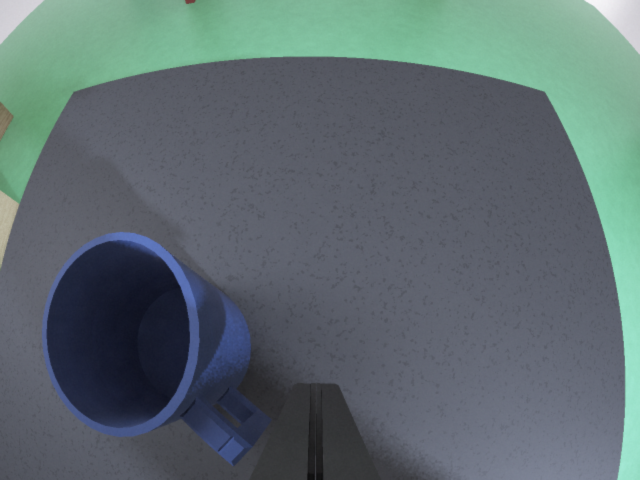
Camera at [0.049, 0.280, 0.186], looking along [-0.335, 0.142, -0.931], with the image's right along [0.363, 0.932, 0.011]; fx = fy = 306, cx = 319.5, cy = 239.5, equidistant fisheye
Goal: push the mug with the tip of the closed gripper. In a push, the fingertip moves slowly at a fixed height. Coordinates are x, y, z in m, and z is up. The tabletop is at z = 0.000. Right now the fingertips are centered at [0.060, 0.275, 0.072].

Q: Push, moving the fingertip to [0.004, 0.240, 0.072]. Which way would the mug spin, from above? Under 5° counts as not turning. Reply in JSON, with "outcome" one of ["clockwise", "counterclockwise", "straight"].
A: {"outcome": "counterclockwise"}
